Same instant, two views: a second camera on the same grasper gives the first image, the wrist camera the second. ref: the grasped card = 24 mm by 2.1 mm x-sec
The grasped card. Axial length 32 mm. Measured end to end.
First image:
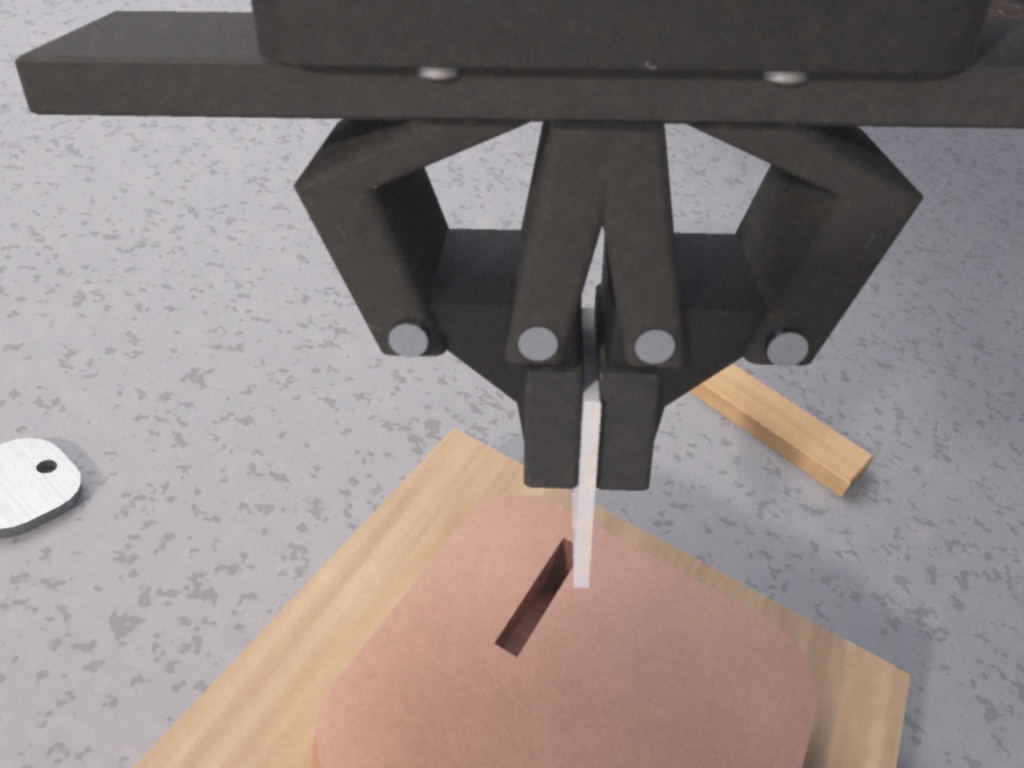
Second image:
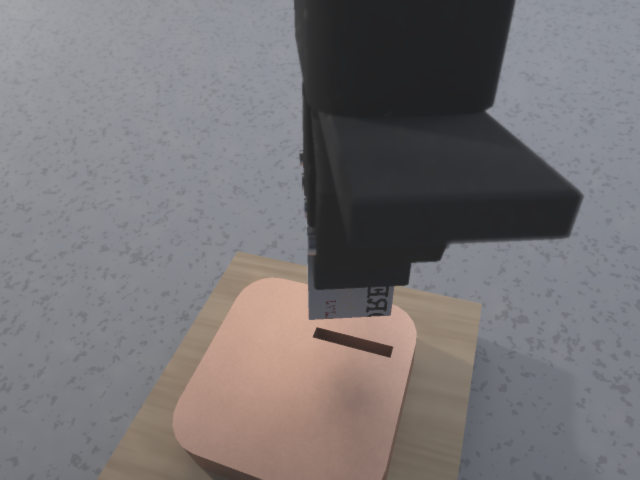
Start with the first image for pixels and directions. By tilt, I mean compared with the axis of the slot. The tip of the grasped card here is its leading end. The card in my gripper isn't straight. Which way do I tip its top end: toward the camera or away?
Toward the camera.

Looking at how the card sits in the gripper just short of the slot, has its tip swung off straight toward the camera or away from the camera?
Its tip has swung 2.4° toward the camera.

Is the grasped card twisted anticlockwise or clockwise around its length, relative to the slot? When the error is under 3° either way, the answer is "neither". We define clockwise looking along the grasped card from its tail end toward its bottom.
anticlockwise
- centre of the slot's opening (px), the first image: [541, 593]
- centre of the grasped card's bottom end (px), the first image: [579, 529]
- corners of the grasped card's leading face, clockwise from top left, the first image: [571, 478], [584, 478], [588, 588], [573, 588]
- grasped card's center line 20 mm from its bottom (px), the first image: [585, 423]
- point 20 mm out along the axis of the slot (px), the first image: [573, 514]
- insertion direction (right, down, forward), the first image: [-0.21, 0.75, 0.63]
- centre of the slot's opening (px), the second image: [352, 341]
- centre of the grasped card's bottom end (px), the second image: [349, 315]
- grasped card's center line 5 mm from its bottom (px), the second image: [350, 302]
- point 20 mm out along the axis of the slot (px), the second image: [349, 305]
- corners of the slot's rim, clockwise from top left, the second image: [316, 327], [393, 346], [390, 357], [312, 337]
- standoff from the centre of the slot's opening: 17.5 mm
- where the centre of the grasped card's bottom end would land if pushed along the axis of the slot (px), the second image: [351, 346]
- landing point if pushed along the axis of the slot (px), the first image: [551, 596]
